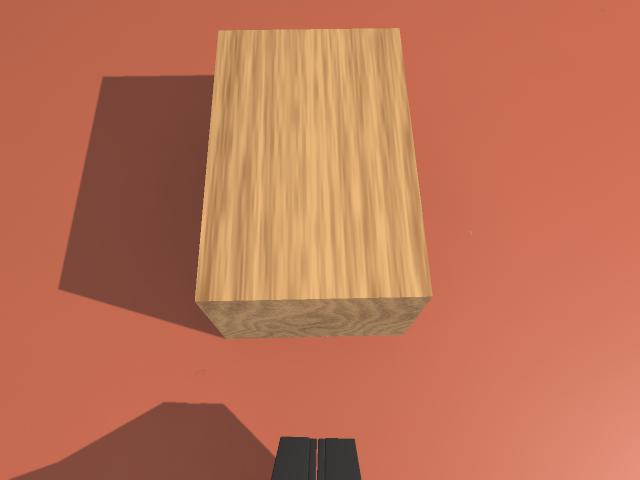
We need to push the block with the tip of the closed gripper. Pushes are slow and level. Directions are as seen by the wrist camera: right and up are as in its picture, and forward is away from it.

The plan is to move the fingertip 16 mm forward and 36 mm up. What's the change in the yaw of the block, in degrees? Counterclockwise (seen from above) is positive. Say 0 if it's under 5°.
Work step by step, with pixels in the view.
The push goes from [316, 474] to [315, 272].
In the view, it goes mostly up.
The center of mass is at [312, 184].
The push's line passes through the center of mass.
Pushing up, through the center of mass, slides it with almost no turn.
Answer: 0

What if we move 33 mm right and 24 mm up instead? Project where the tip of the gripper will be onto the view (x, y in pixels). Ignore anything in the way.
[494, 346]

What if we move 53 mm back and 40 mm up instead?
[311, 290]
